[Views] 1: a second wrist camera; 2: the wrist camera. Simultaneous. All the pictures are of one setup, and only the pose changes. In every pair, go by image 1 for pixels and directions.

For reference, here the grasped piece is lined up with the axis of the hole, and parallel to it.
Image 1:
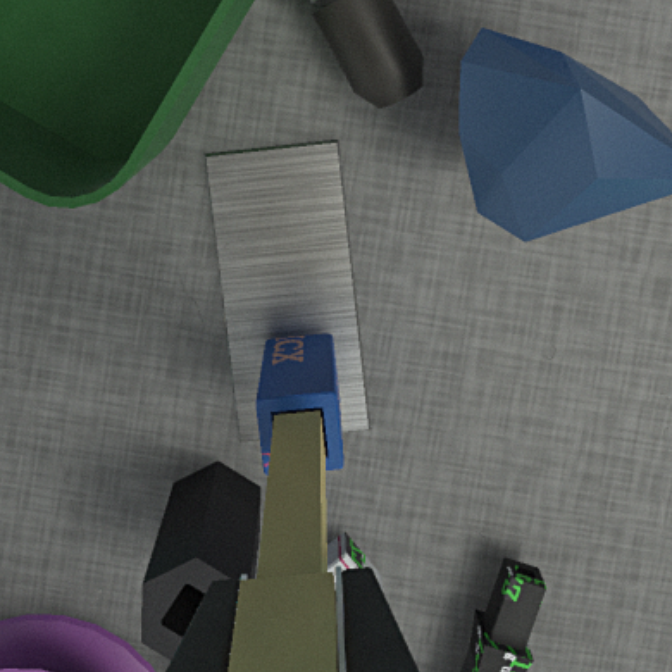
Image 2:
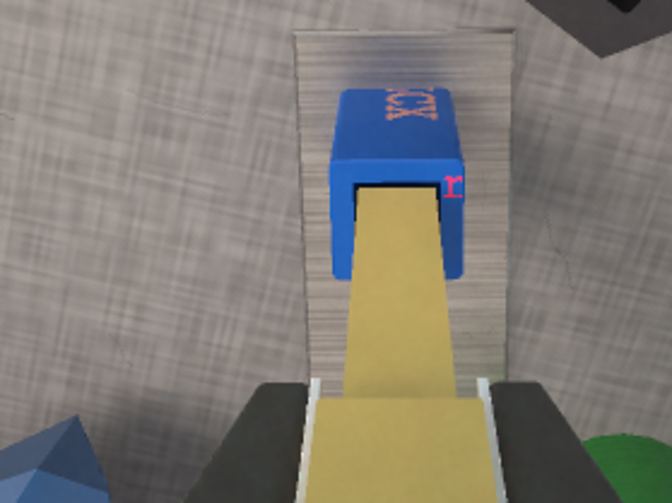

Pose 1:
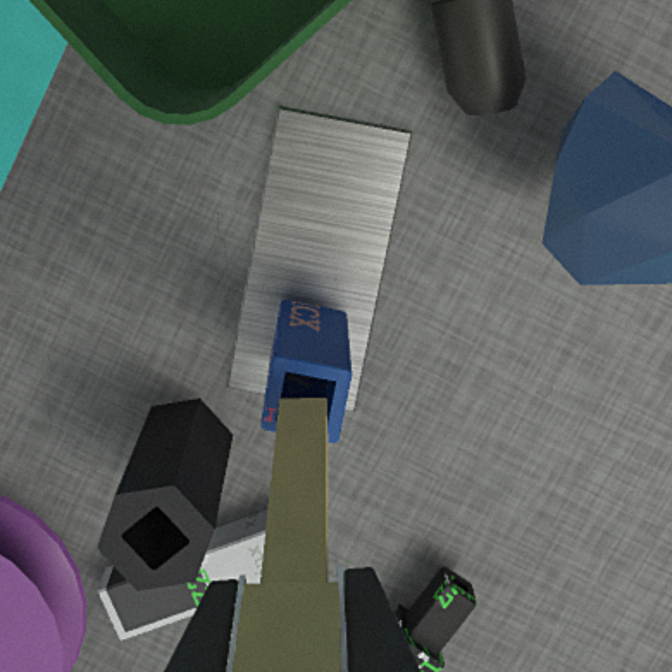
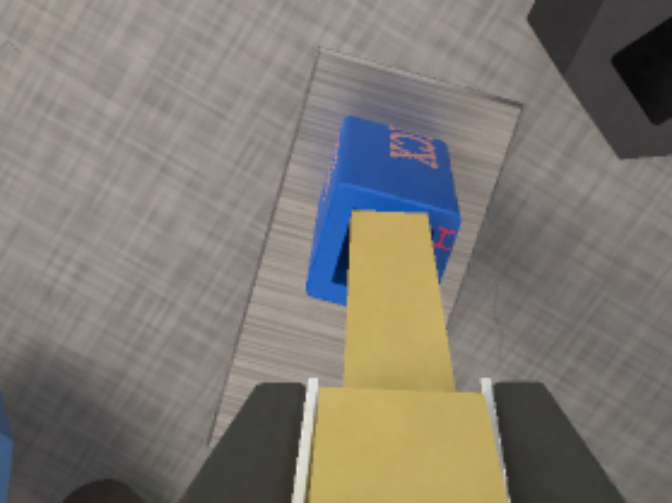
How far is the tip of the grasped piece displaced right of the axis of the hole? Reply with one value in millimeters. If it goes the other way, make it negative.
-0.4

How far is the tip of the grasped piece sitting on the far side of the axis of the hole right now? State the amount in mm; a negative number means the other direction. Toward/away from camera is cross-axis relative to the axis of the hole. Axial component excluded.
3.1

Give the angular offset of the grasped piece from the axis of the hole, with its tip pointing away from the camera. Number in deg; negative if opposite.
-3

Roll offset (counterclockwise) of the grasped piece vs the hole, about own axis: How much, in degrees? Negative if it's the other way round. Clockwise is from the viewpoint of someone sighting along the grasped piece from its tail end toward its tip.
13
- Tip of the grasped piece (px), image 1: (303, 419)
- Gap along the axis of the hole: 3.2 mm

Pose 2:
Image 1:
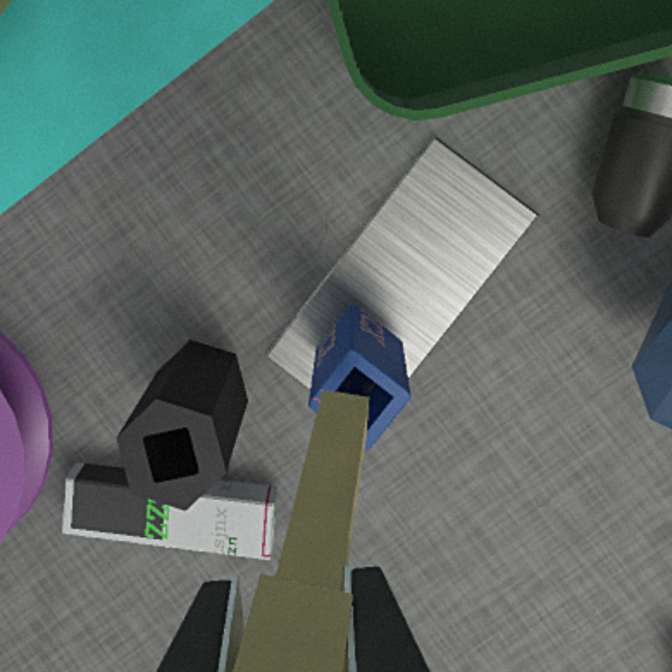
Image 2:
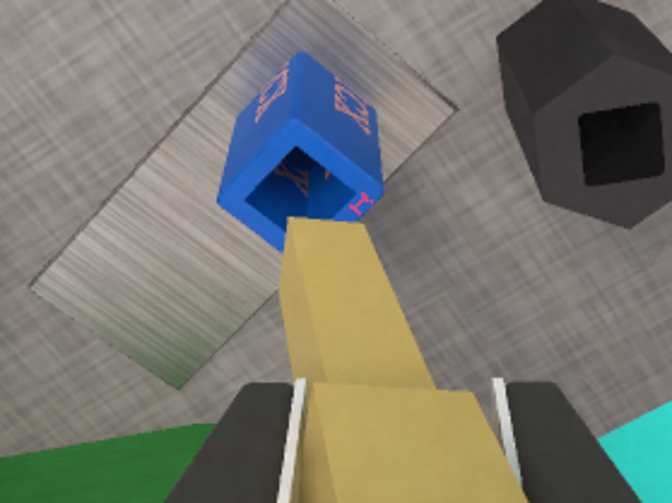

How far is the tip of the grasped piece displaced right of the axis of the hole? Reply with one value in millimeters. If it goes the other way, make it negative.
-3.8

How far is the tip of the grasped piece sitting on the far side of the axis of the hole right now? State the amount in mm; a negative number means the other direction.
-3.0

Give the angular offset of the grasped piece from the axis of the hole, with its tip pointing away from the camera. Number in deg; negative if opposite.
-10

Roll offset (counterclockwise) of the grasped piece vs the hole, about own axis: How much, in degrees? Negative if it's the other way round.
33
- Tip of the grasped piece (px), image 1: (344, 414)
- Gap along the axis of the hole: 13.2 mm

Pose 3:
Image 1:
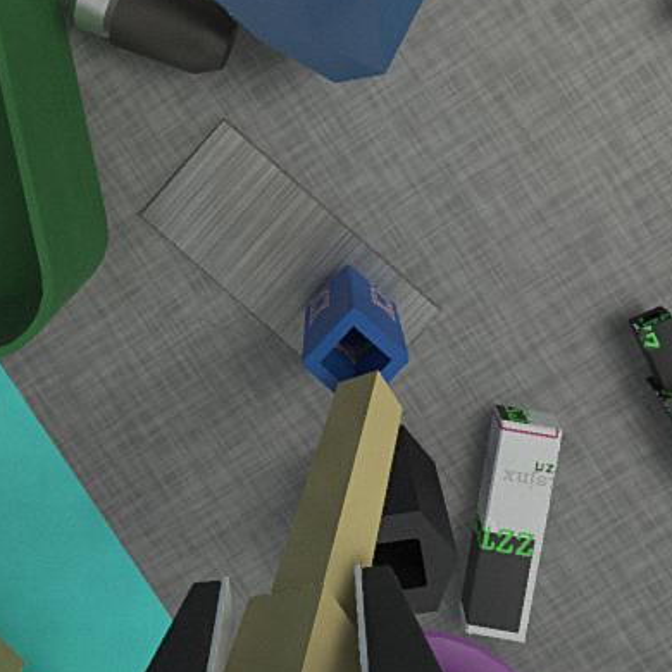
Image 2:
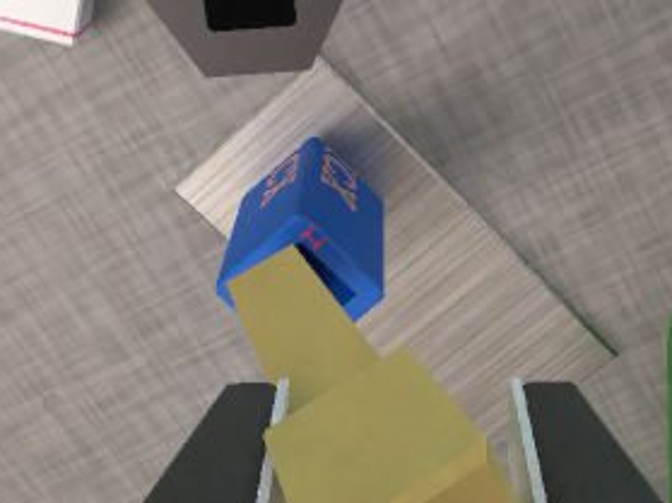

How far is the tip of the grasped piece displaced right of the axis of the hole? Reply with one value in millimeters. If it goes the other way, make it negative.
2.7

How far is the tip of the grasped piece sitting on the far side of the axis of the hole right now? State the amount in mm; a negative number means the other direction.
4.7

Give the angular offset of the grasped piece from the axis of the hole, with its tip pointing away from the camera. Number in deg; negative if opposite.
-14

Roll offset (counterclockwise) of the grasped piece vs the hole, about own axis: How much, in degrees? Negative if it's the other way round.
-18
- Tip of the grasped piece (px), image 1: (370, 395)
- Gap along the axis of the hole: 8.5 mm
